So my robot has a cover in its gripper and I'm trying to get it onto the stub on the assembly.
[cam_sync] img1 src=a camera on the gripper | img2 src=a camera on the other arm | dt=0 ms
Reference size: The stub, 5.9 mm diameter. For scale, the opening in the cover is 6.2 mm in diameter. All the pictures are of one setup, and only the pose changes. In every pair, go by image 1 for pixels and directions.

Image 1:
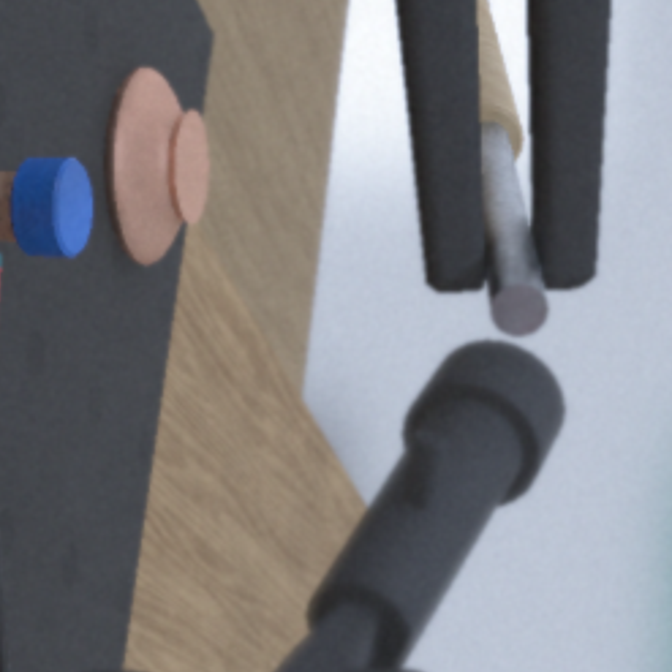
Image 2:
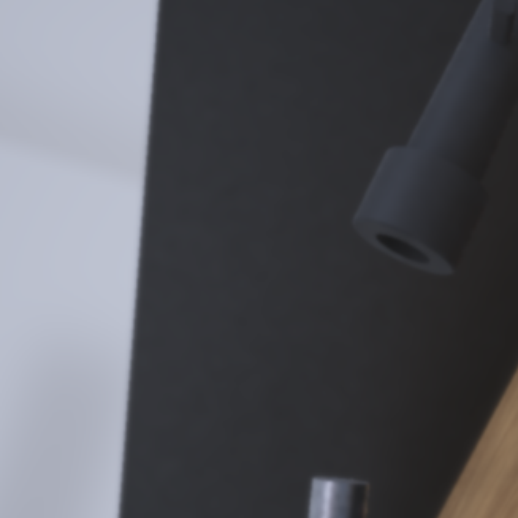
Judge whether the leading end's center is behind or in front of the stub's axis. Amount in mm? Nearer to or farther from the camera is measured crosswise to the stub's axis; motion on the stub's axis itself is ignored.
in front, 3.6 mm

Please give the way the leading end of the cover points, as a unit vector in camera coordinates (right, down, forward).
[0.40, -0.44, 0.81]

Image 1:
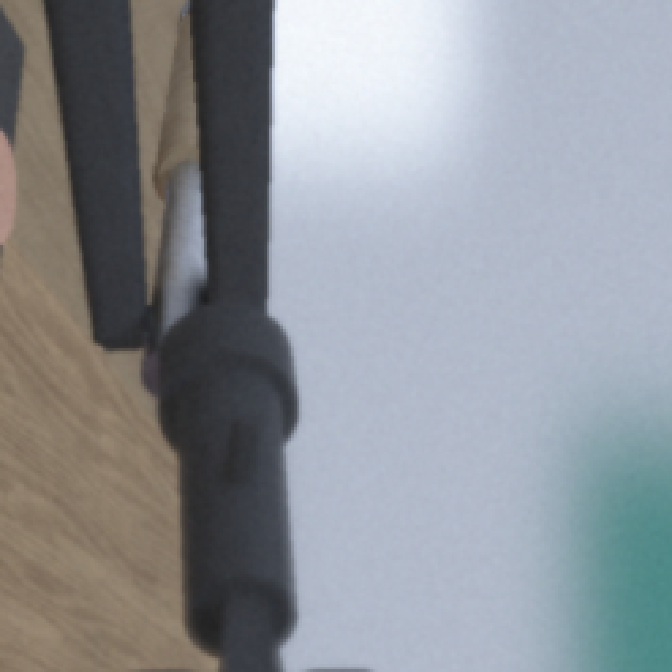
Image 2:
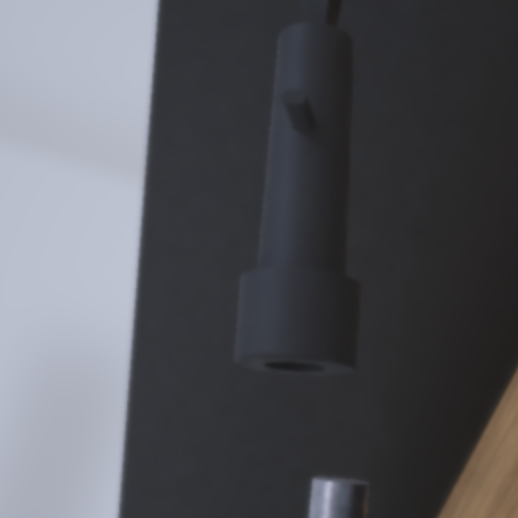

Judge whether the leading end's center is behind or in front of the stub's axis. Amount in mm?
in front, 7.8 mm

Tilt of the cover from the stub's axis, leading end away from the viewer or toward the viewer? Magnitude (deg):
toward, 4.8°

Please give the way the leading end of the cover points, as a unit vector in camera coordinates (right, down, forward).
[-0.07, -0.52, 0.85]
